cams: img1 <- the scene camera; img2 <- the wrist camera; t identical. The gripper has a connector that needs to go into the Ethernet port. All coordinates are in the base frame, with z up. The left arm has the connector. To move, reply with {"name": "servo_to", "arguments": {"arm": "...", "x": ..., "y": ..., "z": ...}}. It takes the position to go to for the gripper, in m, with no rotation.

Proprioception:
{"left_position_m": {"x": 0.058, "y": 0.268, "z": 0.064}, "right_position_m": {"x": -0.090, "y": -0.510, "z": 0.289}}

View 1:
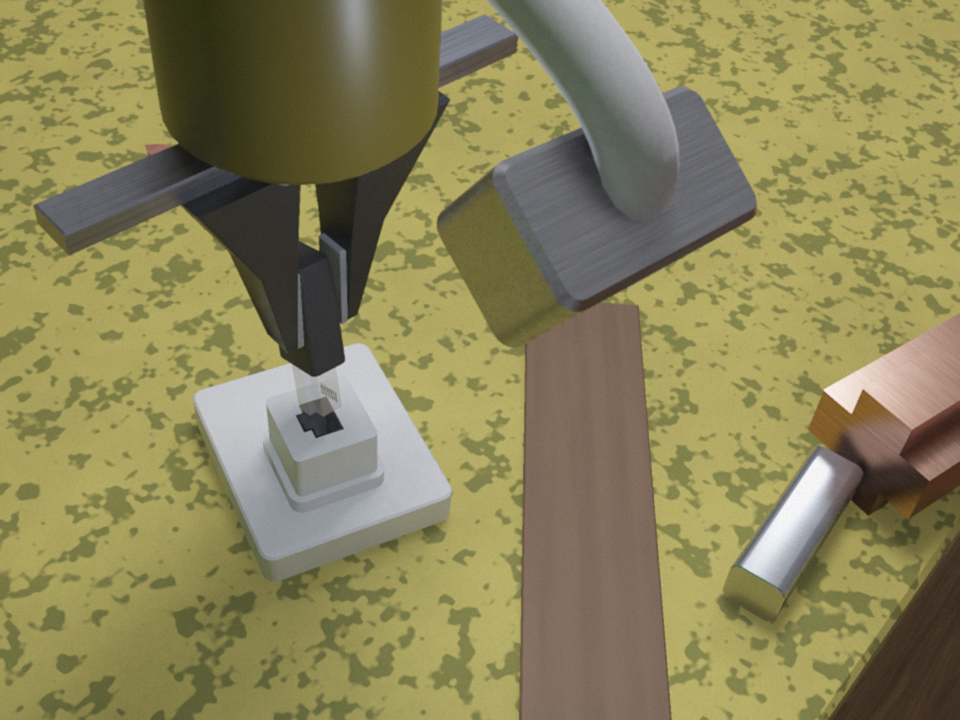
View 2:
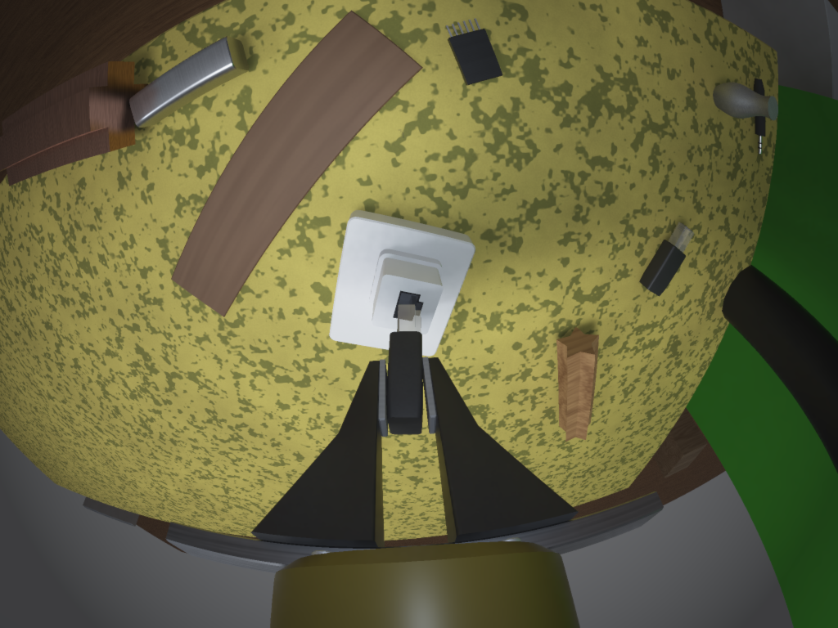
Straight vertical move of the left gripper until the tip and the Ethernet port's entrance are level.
{"name": "servo_to", "arguments": {"arm": "left", "x": 0.058, "y": 0.268, "z": 0.058}}
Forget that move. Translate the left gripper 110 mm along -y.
{"name": "servo_to", "arguments": {"arm": "left", "x": 0.058, "y": 0.158, "z": 0.064}}
